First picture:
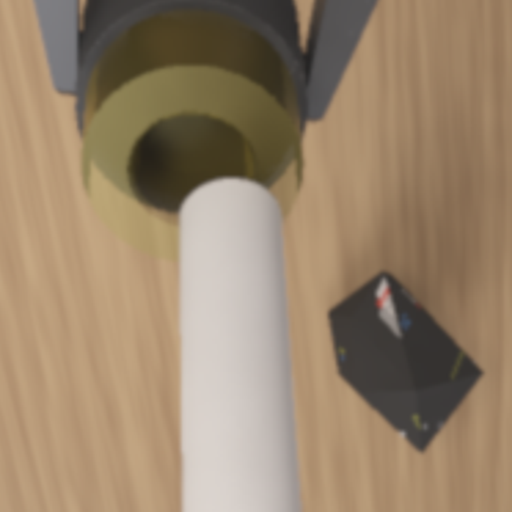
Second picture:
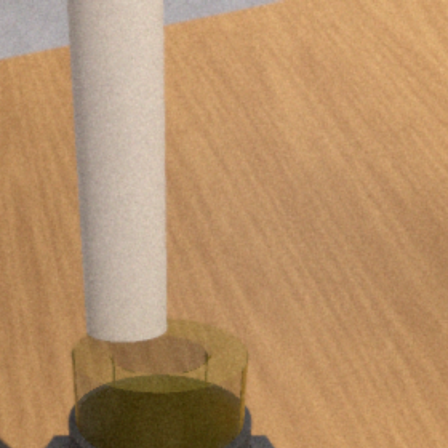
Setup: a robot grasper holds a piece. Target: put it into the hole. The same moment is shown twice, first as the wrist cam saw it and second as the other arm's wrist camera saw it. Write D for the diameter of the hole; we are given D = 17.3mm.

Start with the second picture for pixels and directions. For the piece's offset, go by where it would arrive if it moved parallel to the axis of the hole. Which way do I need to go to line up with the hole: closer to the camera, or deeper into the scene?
Closer to the camera.
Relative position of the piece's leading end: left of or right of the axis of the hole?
left
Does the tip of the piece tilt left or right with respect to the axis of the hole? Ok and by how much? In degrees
1° right
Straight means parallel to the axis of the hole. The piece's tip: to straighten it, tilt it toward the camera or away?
Away, by 6°.
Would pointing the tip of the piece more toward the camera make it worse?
Yes
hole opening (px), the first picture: [192, 172]
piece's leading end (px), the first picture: [230, 220]
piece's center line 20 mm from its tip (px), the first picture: [234, 325]
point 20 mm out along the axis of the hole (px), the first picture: [194, 267]
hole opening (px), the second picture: [159, 350]
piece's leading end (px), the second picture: [126, 329]
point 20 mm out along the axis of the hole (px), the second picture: [160, 240]
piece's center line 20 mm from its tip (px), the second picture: [122, 219]
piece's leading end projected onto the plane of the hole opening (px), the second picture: [127, 337]
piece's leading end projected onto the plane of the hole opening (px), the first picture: [230, 213]
